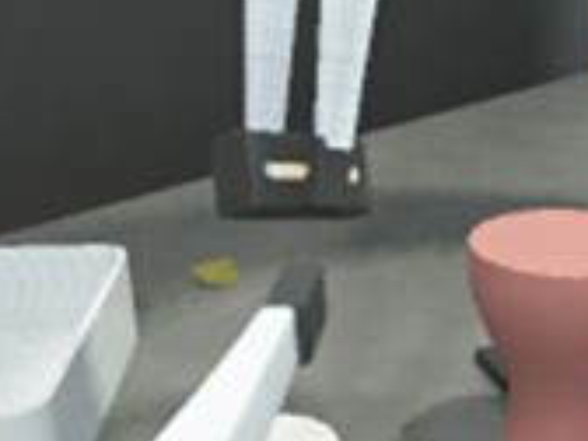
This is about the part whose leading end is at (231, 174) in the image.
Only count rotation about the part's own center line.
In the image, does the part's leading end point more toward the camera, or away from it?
toward

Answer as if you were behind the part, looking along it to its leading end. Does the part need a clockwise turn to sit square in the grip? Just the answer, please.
no
